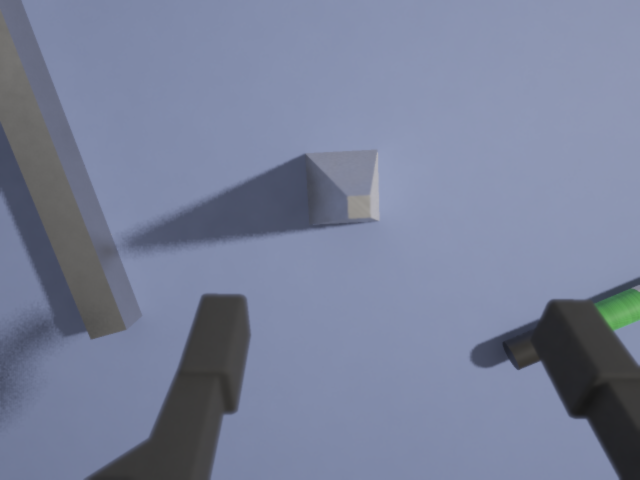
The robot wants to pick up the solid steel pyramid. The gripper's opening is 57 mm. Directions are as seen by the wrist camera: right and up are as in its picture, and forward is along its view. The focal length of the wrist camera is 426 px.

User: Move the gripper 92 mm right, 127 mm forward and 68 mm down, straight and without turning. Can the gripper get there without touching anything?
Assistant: Yes

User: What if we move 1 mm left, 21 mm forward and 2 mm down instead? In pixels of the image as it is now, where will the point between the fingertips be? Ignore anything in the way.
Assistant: [374, 311]

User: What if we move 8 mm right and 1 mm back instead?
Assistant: [434, 319]
